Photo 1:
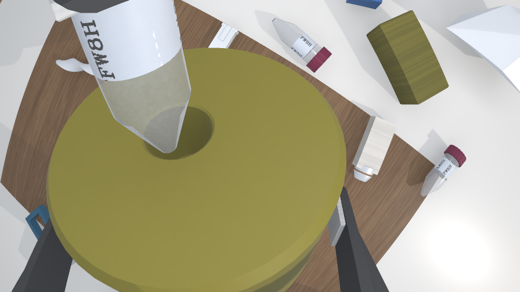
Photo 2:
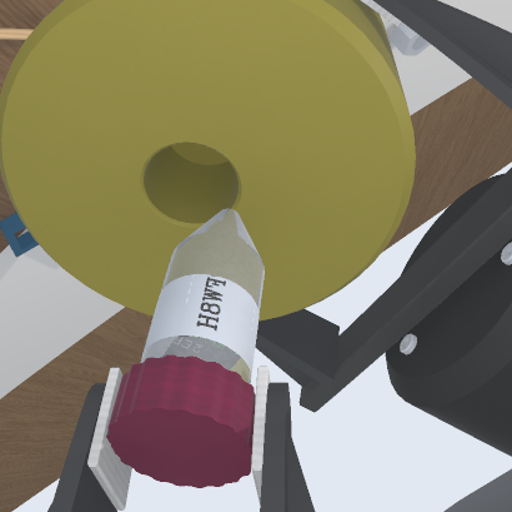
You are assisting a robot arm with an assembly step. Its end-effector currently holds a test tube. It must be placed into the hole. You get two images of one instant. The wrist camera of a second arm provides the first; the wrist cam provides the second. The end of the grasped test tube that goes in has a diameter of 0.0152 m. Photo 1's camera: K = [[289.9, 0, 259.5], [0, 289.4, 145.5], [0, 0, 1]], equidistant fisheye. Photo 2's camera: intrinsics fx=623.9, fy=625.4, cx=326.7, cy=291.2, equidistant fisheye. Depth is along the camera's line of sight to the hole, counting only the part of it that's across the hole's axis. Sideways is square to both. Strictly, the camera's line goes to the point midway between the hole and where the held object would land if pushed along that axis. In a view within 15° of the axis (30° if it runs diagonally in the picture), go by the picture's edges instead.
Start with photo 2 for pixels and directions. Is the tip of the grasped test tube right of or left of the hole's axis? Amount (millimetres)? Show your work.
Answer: Tip at (229,217), hole at (190,187)
Gap along the axis ≈ 3.5 mm
Pushed straight in, it lands at (231,205)
Its miss has a component of 43.8 px right
Scale that way ≈ 5.58 px/mm
Offset = 43.8 / 5.58 = 7.8 mm
Answer: right, 7.8 mm
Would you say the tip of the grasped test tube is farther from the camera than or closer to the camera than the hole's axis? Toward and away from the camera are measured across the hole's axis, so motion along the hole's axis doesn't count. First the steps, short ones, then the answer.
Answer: Photo 2: tip at (229,217), hole at (190,187)
Photo 1: tip at (168,146), hole at (176,129)
Let g be the gap along the axis, d the offset away from photo 2's camera, and s the offset to the right in photo 2
s ≈ 7.9 mm
In photo 2 it looks 3.4 mm out along the axis: 0.58 g + 0.81 d - 0.05 s = 3.4
In photo 1 it looks -2.9 mm across the axis (right is positive): -1.0 d - 0.09 s = -2.9
Solving: g = 3.5 mm, d = 2.2 mm
Answer: farther
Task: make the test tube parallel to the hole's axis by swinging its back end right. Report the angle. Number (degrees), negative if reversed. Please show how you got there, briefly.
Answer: Tip at (229,217)
30 mm back along its center line: (200,347)
If it were straight, that would be at (208,347)
The difference has a component of 7.8 px left
At about 7.08 px/mm, that's 7.8 / 7.08 = 1.1 mm
Its back end leans asin(1.1 / 30) = 2° that way, so its tip points right
Answer: 2
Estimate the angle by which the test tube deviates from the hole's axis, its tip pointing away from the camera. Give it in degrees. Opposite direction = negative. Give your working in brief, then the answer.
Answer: Tip at (229,217)
30 mm back along its center line: (200,347)
If it were straight, that would be at (208,347)
The difference has a component of 2.0 px farther from the camera
At about 4.6 px/mm, that's 2.0 / 4.6 = 0.4 mm
Its back end leans asin(0.4 / 30) = 1° that way, so its tip points closer to the camera
Answer: -1
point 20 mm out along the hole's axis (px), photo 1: (157,59)
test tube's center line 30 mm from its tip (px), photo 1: (124,14)
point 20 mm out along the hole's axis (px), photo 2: (170,261)
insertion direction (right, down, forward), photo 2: [-0.02, -0.69, 0.72]
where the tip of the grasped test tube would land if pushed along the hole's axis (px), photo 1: (172,156)
